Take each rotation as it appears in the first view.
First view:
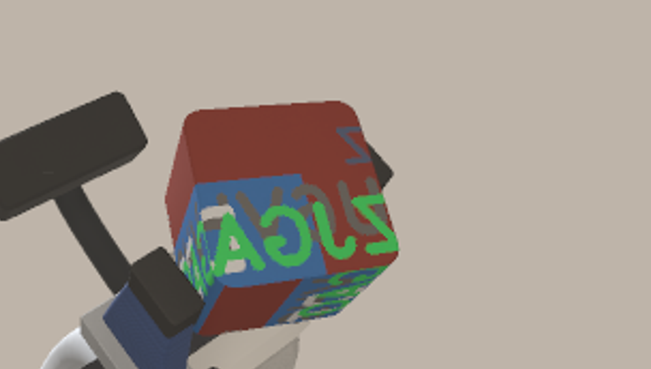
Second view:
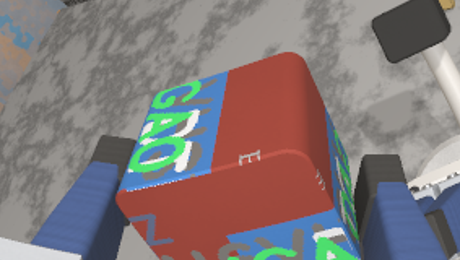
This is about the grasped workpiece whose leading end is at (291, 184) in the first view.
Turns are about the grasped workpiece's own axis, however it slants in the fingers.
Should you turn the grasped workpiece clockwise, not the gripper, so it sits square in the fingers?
No
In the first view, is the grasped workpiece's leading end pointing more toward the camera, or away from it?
Toward
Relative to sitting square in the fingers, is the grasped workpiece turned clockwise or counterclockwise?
Clockwise
